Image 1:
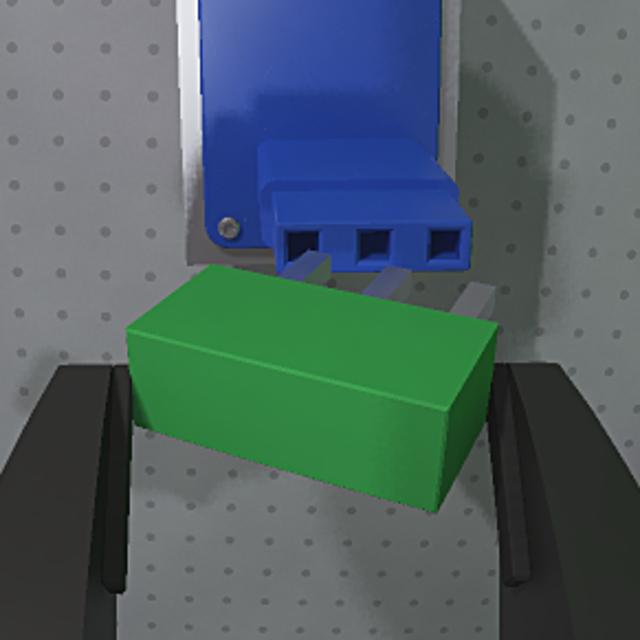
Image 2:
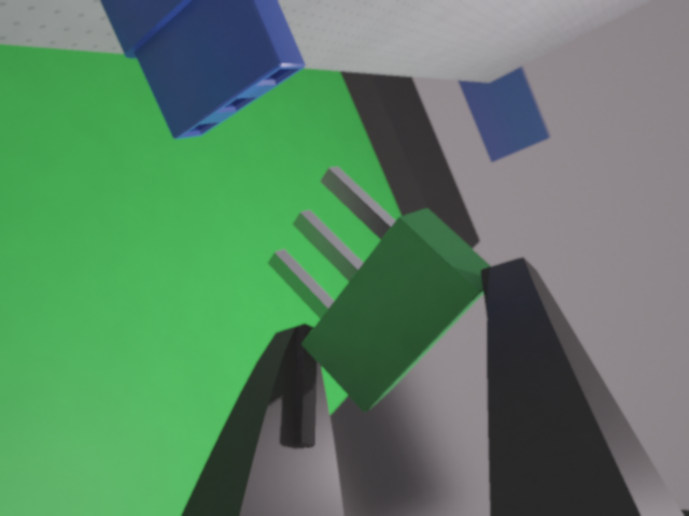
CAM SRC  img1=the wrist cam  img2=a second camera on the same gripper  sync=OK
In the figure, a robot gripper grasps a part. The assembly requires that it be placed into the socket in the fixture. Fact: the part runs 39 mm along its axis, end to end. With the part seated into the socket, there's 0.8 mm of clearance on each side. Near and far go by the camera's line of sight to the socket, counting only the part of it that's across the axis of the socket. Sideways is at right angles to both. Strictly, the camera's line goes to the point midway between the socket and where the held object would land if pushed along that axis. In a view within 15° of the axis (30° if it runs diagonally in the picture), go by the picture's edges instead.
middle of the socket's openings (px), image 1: (375, 247)
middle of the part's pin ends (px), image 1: (398, 279)
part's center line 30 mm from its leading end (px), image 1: (309, 381)
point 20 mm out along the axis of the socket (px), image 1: (393, 290)
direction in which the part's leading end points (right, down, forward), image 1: [0.48, -0.39, 0.79]
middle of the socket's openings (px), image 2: (236, 104)
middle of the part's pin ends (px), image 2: (301, 217)
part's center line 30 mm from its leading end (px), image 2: (399, 315)
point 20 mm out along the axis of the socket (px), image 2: (276, 194)
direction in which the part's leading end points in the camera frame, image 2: [-0.68, -0.68, 0.26]
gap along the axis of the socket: 26.4 mm
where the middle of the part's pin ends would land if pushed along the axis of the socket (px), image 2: (250, 103)
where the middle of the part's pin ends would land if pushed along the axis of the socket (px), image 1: (373, 223)
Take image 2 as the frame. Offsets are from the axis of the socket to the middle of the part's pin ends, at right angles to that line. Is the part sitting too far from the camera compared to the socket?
Yes
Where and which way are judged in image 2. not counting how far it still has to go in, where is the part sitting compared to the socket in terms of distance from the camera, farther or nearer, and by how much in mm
farther, 3.0 mm
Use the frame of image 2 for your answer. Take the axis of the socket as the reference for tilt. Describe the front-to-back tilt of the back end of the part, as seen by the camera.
Leaning toward the camera
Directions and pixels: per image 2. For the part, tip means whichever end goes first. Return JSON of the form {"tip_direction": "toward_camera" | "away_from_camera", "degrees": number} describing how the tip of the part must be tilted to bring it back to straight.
{"tip_direction": "toward_camera", "degrees": 21.5}
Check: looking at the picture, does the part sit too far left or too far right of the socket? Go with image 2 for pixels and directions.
Too far right
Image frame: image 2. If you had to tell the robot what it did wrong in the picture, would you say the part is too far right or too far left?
I'd say it's too far right.
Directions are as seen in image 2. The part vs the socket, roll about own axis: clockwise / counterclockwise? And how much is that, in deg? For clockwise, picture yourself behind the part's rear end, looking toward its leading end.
clockwise, 1.3°
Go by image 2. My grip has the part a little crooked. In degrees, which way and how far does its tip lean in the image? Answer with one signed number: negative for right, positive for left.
19.5°
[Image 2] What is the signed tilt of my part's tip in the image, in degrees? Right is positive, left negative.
-19.5°
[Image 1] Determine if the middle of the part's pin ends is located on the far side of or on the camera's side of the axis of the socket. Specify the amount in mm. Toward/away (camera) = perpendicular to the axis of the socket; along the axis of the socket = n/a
camera's side, 3.9 mm
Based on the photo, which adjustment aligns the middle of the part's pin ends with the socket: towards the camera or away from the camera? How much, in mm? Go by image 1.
away, 3.9 mm
